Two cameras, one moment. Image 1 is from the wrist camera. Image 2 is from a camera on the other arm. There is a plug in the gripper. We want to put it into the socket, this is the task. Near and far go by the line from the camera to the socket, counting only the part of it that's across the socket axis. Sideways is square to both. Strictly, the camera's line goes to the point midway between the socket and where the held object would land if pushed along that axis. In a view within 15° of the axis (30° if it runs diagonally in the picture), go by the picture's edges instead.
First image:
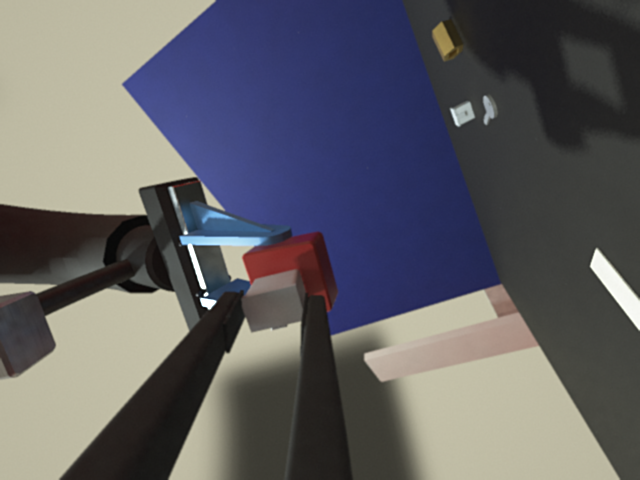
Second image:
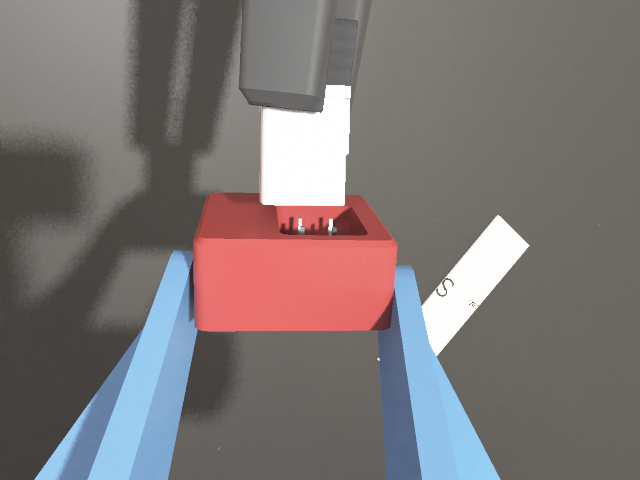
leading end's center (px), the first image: (280, 288)
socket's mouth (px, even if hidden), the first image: (281, 293)
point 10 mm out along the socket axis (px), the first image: (273, 304)
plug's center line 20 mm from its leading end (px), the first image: (272, 309)
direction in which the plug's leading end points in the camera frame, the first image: [0.03, -0.24, 0.97]
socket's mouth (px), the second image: (318, 218)
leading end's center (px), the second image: (299, 204)
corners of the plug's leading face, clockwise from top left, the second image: (259, 202), (330, 203), (346, 206), (261, 205)
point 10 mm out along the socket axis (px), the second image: (321, 165)
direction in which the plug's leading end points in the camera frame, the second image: [-0.02, 1.00, 0.08]
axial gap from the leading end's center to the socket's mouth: 0.0023 m
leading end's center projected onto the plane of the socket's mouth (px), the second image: (298, 216)
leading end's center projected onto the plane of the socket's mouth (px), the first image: (282, 286)

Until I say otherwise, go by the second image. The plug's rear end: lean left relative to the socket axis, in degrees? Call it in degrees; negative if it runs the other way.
1

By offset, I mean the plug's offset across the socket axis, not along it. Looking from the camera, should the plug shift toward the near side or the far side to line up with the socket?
Near side

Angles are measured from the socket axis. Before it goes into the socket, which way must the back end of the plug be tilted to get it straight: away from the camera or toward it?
The back end must be tilted 12° toward the camera.

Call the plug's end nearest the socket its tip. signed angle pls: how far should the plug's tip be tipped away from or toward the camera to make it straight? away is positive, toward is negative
+12°

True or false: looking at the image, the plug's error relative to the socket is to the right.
False

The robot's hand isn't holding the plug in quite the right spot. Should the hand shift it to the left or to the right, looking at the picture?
It should shift it to the right.

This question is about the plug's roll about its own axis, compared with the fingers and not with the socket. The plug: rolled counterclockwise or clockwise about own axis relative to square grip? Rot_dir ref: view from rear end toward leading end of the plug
counterclockwise

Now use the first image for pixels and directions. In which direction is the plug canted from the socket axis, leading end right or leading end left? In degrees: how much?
left, 8 degrees

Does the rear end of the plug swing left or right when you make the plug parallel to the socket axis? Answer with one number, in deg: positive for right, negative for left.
-8
